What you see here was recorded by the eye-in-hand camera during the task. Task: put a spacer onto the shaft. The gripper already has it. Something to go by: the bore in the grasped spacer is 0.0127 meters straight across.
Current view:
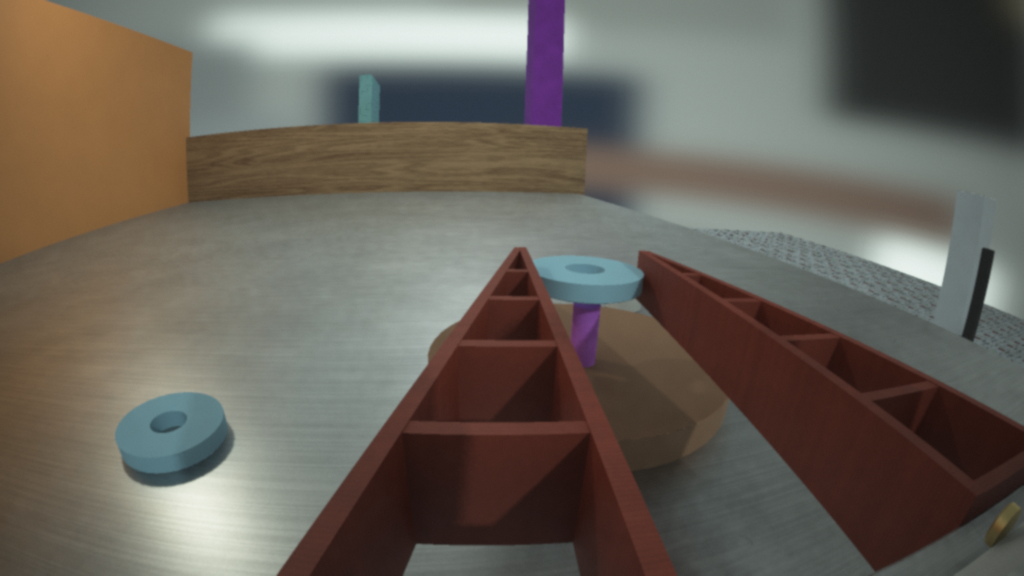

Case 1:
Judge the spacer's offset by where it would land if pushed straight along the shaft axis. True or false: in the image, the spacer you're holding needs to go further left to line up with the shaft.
False

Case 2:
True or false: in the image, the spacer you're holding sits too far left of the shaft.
True
